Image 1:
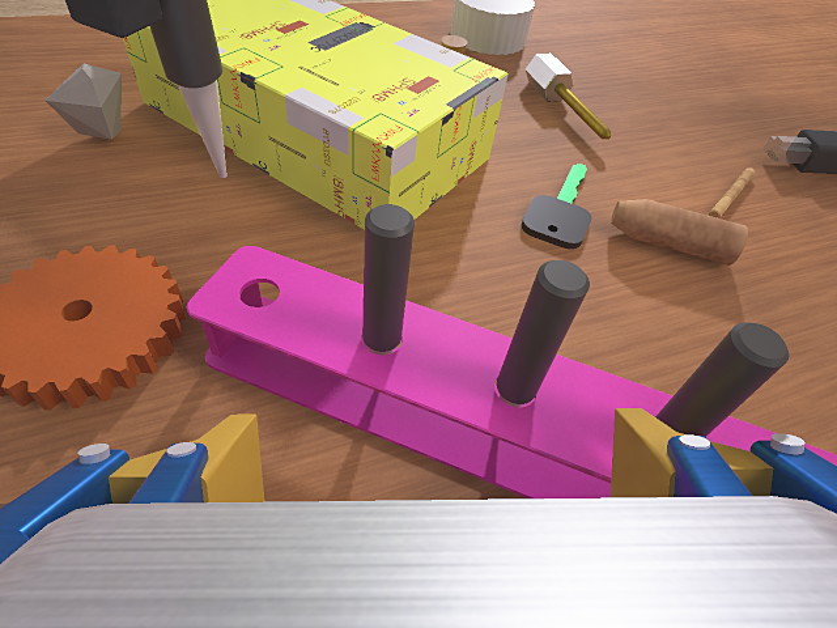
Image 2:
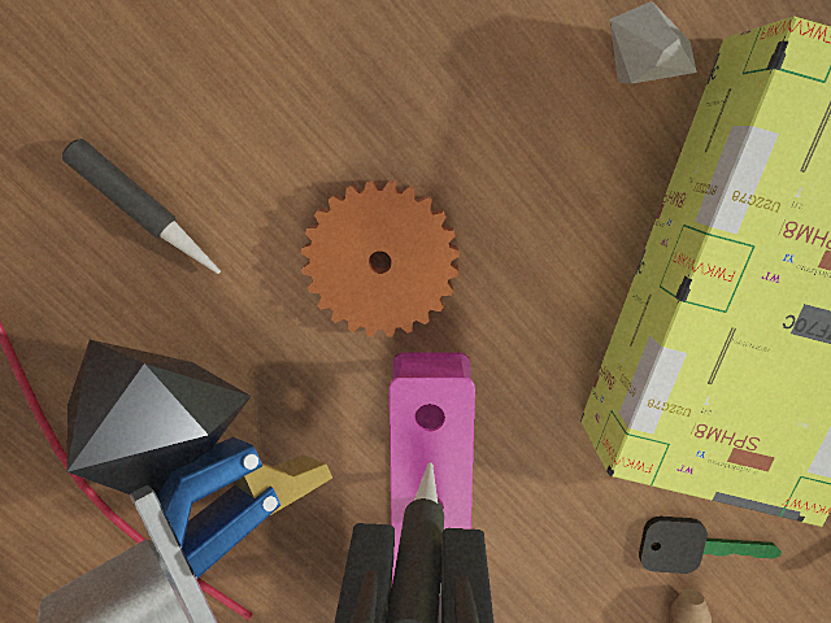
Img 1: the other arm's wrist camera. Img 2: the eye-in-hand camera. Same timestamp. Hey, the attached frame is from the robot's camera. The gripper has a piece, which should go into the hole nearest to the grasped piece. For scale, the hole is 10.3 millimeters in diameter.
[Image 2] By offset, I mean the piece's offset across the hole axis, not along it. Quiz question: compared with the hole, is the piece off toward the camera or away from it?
Toward it
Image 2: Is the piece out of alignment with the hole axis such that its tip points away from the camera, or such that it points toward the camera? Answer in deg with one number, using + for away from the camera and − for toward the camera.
0.0
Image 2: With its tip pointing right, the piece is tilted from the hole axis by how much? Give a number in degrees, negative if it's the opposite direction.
3.6
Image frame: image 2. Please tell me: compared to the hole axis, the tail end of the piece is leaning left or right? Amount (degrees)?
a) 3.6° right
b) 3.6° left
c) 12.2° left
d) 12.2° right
b
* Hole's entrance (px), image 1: [259, 292]
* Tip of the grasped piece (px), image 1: [223, 176]
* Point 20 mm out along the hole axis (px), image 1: [248, 235]
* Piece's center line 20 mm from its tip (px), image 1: [199, 88]
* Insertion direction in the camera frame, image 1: [-0.09, 0.64, 0.76]
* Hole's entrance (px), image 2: [429, 417]
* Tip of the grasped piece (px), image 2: [430, 464]
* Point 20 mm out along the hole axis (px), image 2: [429, 447]
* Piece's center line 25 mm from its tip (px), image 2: [423, 520]
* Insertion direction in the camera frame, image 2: [0.02, -0.29, 0.96]
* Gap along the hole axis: 35.3 mm
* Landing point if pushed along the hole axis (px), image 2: [429, 408]
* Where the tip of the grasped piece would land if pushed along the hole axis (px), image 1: [248, 288]
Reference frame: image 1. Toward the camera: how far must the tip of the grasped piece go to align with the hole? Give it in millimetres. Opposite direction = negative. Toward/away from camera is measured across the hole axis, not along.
2.3
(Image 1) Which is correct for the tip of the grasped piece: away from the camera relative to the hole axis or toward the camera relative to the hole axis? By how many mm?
Away, 2.3 mm
